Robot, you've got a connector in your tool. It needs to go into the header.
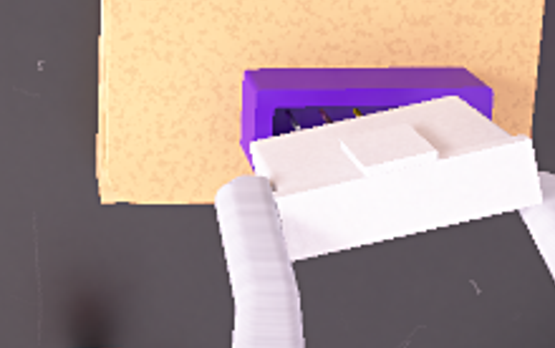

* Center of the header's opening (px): (373, 131)
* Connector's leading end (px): (358, 143)
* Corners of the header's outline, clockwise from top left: (273, 106), (475, 104), (470, 155), (271, 158)
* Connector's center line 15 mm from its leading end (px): (392, 181)
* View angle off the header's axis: 30 degrees
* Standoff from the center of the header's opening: 8.3 mm
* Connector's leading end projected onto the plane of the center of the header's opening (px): (341, 121)
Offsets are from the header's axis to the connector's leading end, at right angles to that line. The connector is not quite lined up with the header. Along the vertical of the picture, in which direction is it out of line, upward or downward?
Upward
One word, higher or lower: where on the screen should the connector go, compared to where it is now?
lower
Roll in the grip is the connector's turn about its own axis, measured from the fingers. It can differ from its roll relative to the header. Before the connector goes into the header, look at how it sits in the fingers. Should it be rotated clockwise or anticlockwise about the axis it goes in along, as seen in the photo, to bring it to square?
It should be rotated clockwise.
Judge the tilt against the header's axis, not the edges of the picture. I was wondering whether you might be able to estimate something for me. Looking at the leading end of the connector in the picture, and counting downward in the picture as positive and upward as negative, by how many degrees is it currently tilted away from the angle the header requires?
+5°
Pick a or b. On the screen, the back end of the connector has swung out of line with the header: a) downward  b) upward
b
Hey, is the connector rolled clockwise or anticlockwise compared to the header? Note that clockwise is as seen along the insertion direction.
Anticlockwise
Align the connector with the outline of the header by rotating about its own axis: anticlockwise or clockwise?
Clockwise
